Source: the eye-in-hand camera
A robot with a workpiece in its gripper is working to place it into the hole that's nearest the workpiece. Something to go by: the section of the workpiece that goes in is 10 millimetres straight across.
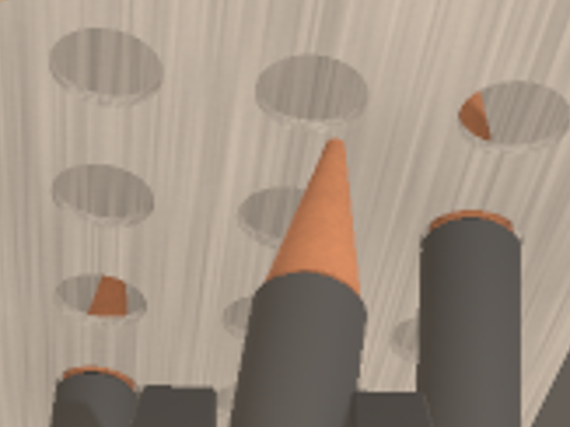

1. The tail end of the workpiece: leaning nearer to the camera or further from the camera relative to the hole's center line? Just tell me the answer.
nearer
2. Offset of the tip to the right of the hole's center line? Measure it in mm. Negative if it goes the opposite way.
2.8
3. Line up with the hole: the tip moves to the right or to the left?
left
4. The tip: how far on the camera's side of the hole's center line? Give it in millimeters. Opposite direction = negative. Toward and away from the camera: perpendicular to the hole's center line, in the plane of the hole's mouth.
-6.0
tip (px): x=335, y=145
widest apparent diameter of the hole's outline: 114 px
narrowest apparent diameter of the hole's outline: 77 px
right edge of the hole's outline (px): x=368, y=98
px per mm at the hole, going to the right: 9.9
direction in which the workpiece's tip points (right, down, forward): [0.14, -0.81, 0.57]
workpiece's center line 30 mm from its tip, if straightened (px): x=319, y=392
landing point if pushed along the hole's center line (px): x=336, y=135
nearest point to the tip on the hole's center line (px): x=310, y=104
